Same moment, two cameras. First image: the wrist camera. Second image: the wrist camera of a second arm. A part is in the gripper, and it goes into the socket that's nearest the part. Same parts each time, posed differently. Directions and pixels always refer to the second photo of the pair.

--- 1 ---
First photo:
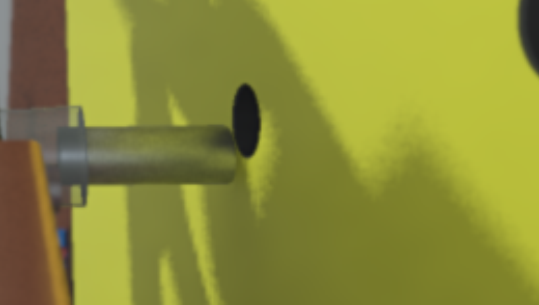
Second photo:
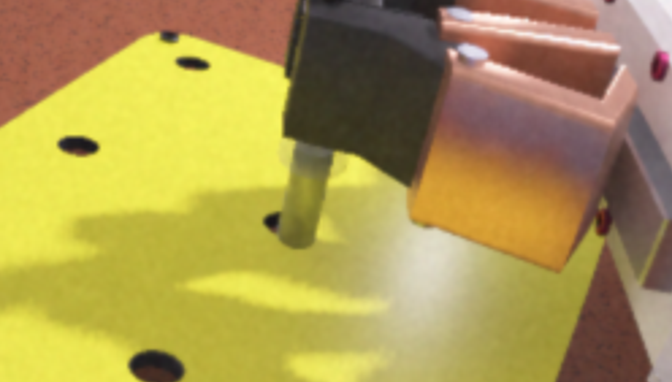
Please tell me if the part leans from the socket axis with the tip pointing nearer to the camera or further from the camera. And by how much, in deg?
further, 6 degrees

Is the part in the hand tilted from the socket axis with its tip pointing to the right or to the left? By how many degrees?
0 degrees

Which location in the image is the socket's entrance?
(286, 224)

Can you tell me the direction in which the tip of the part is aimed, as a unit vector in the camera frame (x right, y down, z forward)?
[-0.07, 0.83, 0.56]

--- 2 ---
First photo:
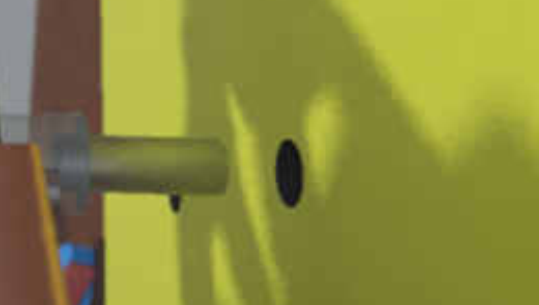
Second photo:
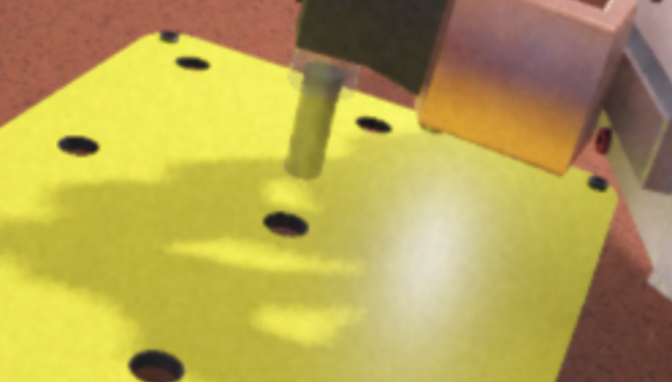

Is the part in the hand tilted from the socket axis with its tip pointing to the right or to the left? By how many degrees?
left, 1 degree

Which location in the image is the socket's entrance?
(286, 224)

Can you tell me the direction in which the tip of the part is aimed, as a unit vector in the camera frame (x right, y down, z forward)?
[-0.12, 0.87, 0.47]
